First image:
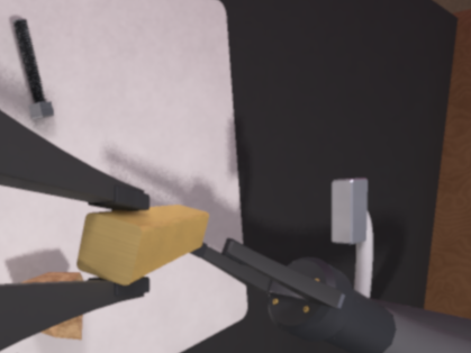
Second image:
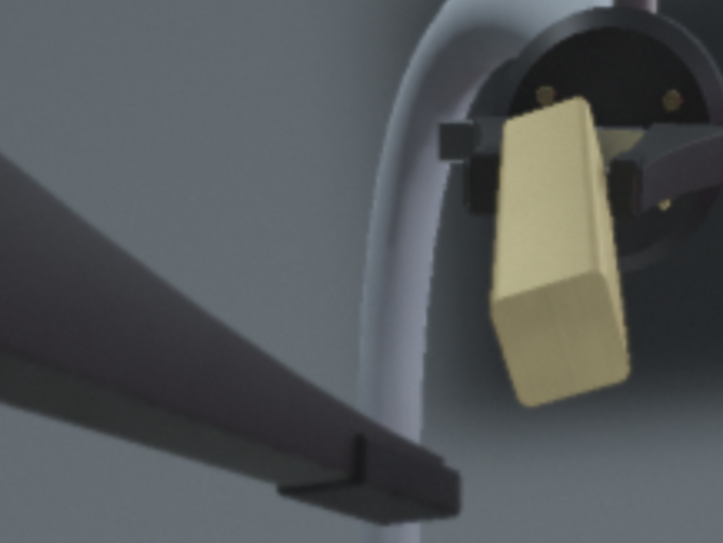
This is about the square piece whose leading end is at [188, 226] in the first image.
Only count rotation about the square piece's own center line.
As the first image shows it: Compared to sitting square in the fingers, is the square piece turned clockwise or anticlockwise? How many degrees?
clockwise, 16.8°
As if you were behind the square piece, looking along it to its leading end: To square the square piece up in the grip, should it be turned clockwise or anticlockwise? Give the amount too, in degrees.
anticlockwise, 16.8°
